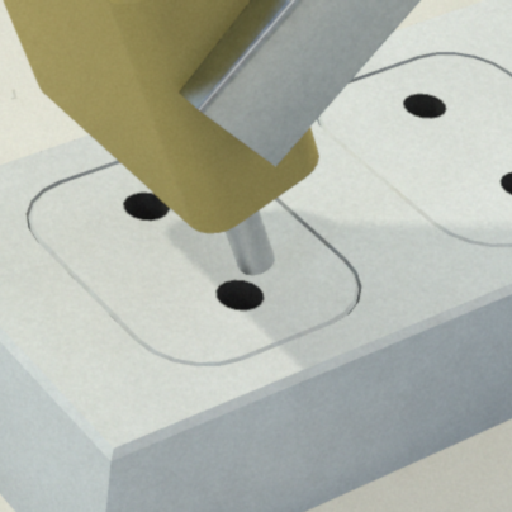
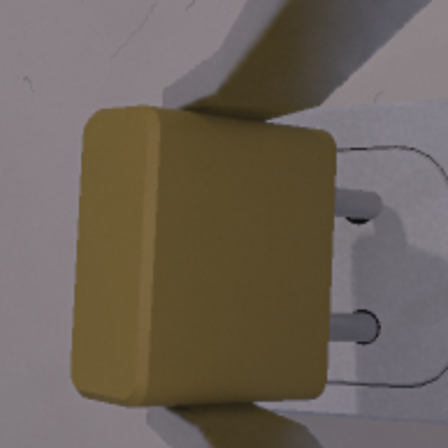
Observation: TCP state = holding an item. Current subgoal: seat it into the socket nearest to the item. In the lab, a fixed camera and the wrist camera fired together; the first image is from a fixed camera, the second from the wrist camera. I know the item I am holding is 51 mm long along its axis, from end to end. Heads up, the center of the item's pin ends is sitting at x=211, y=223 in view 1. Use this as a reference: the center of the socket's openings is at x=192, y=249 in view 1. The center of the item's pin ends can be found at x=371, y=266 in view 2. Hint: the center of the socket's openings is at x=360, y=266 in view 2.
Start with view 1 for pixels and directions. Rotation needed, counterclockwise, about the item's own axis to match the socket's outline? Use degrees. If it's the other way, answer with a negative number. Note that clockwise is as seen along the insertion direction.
2

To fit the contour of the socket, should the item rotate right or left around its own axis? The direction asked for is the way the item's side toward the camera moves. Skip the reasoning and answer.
right

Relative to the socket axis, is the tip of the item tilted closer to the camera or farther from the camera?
farther

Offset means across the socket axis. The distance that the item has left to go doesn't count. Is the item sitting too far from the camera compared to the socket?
Yes

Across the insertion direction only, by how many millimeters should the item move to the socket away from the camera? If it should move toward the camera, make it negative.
-2.0 mm

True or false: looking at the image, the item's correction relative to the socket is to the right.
False

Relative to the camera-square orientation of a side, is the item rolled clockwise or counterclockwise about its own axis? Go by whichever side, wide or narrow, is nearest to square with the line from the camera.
counterclockwise

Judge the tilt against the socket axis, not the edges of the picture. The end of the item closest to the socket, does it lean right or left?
It leans right.
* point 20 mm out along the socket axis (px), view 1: x=209, y=109
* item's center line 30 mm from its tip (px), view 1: x=142, y=33
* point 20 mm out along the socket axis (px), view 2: x=310, y=276
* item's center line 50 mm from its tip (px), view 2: x=113, y=254
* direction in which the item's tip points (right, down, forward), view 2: [0.81, 0.07, 0.58]
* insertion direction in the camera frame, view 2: [0.55, -0.01, 0.84]
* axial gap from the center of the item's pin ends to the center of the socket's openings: 2.7 mm
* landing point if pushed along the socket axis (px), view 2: x=377, y=265
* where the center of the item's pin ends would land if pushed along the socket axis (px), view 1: x=209, y=241
